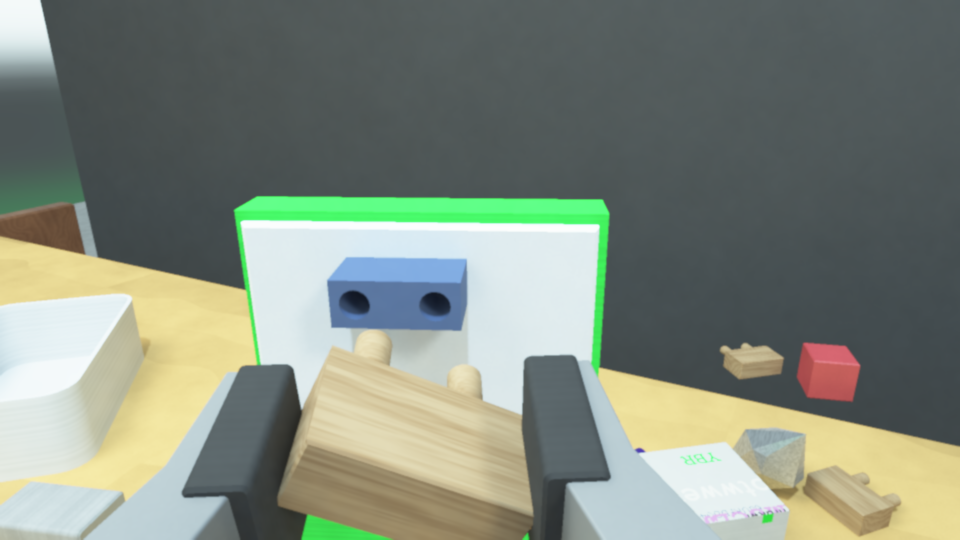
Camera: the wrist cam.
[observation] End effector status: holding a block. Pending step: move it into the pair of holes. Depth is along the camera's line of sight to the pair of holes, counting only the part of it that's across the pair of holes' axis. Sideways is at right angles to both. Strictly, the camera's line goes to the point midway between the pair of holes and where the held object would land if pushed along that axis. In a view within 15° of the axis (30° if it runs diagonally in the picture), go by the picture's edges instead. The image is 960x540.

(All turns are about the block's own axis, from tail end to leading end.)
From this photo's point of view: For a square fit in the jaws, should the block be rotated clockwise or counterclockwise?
counterclockwise
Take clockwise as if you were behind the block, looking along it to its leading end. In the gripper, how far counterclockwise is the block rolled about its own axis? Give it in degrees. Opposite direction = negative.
-28
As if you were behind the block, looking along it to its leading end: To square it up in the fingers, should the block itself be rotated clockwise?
no
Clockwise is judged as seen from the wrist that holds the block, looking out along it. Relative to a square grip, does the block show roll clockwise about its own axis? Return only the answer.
yes
